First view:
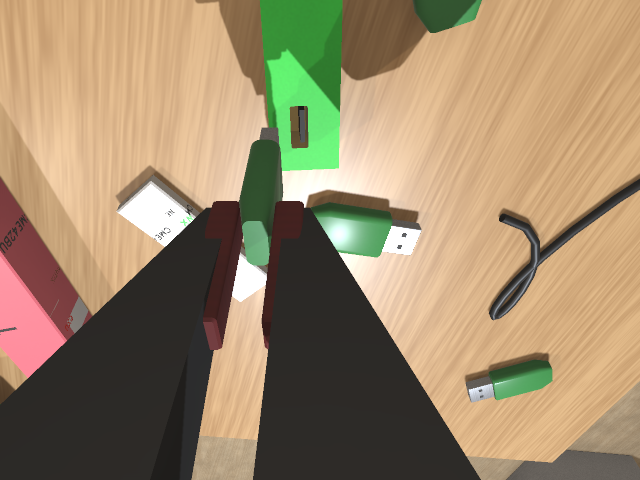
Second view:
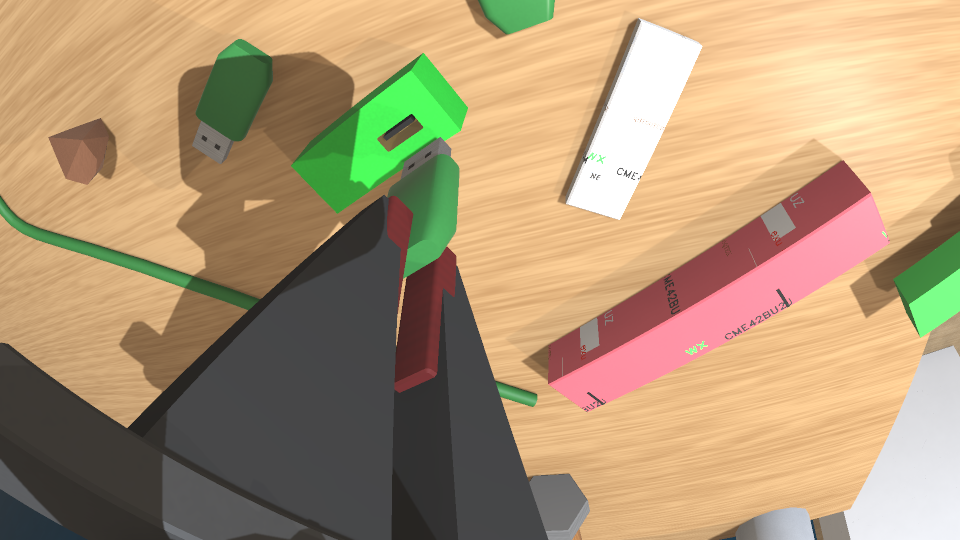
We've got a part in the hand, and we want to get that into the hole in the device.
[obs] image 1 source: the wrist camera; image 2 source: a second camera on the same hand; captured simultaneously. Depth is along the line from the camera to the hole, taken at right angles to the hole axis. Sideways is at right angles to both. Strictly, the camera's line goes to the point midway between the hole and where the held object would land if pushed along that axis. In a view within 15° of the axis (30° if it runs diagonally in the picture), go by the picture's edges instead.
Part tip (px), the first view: x=271, y=146
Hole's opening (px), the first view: x=299, y=127
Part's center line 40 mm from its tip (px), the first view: x=256, y=242
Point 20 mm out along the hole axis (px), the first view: x=303, y=161
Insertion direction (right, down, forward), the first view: [-0.09, -0.60, 0.80]
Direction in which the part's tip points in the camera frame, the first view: [0.00, -0.66, 0.76]
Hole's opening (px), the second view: x=399, y=133
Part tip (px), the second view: x=427, y=155
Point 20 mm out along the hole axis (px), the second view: x=379, y=171
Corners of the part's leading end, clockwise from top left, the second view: x=403, y=161, x=440, y=136, x=451, y=148, x=415, y=173
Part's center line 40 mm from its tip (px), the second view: x=411, y=259
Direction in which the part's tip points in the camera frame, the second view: [0.00, -0.66, 0.76]
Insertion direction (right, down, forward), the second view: [0.11, -0.63, 0.77]
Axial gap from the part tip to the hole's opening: 4 mm
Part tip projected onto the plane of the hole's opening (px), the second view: x=430, y=148
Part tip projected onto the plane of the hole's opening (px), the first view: x=271, y=141

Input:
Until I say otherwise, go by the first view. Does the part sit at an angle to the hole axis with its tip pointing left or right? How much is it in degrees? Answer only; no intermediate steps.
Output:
Right, 5 degrees

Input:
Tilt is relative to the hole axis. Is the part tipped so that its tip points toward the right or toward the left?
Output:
Its tip points toward the right.

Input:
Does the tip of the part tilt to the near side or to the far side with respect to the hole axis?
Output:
Near side

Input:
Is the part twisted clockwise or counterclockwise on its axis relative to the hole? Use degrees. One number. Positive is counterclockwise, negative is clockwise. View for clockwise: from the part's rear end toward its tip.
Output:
0

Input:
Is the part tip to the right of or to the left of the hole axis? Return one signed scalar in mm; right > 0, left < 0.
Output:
-8

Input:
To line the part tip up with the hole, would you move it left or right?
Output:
Right

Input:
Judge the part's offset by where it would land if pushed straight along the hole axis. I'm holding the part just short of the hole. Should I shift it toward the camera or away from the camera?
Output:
I should shift it toward the camera.
